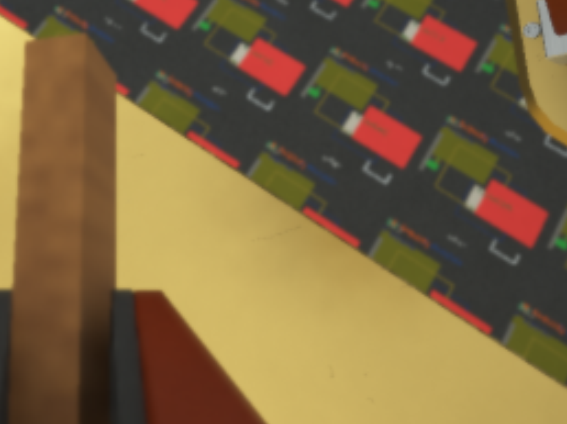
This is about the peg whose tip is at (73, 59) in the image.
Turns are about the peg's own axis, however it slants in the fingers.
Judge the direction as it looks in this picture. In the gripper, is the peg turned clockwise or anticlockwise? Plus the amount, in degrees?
Anticlockwise, 19 degrees
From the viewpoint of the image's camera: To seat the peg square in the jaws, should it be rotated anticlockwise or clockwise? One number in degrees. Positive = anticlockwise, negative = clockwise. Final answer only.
-19
